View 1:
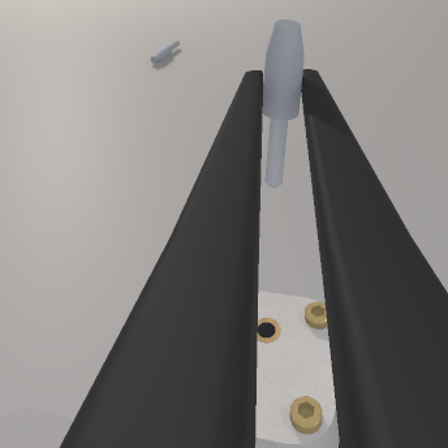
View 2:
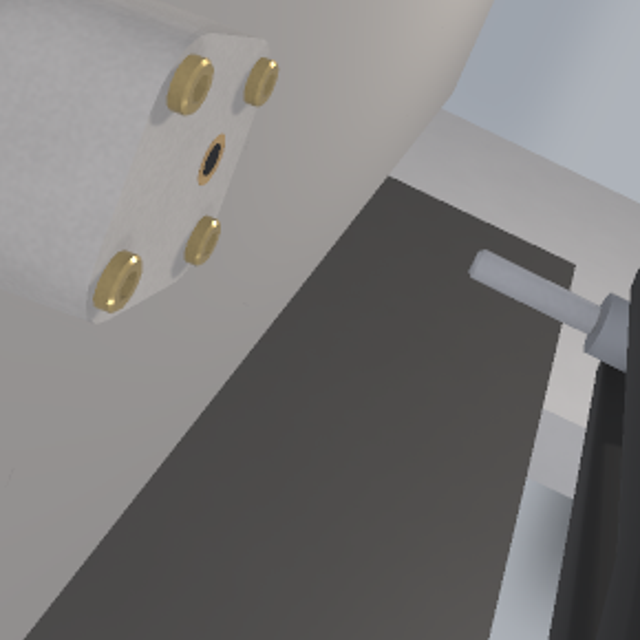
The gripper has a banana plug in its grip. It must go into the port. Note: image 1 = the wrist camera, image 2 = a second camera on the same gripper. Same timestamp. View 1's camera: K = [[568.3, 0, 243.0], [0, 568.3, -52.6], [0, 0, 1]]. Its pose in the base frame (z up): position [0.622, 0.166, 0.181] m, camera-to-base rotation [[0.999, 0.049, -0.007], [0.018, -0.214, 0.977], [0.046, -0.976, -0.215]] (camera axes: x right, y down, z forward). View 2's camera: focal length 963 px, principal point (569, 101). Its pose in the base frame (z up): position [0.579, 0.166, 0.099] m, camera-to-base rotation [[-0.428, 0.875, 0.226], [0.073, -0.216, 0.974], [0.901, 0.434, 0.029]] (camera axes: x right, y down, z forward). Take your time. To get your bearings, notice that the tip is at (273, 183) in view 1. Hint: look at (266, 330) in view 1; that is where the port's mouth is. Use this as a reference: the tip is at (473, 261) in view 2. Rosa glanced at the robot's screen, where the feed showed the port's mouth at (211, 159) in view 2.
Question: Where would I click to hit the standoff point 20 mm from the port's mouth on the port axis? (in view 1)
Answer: (263, 254)

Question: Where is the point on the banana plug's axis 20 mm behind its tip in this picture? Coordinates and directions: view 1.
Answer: (280, 102)

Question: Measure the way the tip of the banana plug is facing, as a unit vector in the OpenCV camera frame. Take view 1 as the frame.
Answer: [-0.07, 0.98, 0.19]

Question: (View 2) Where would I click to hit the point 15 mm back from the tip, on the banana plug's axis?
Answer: (577, 312)

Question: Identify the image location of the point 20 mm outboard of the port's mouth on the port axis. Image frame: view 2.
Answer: (365, 216)

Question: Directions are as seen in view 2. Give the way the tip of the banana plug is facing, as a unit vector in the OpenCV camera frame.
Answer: [-0.89, -0.45, -0.05]

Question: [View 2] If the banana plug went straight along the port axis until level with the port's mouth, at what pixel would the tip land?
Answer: (222, 168)

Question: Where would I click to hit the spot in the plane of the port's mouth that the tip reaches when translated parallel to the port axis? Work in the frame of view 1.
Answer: (277, 311)

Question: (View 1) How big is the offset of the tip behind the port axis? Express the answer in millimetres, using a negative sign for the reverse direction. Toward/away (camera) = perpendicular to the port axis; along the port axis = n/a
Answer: 5

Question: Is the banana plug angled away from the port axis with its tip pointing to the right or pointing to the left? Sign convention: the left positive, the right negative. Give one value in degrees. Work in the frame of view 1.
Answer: 6

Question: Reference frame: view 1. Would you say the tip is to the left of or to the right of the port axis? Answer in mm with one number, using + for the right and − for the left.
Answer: 3

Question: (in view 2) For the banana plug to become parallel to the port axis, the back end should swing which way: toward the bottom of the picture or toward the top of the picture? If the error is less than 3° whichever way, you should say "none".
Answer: Up

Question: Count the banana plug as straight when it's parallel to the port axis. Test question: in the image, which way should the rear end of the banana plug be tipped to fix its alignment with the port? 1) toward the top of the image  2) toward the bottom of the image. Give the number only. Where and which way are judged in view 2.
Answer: 1
